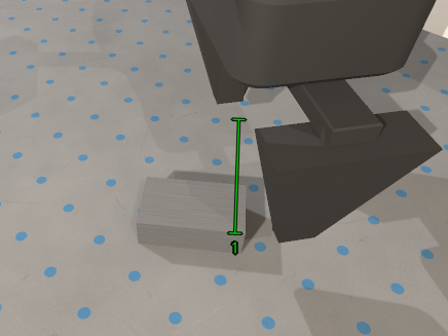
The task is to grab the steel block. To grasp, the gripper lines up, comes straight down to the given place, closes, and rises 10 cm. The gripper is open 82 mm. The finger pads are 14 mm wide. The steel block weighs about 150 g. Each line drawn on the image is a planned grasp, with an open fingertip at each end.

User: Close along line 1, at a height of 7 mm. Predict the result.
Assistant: A finger hits the steel block on the way in.
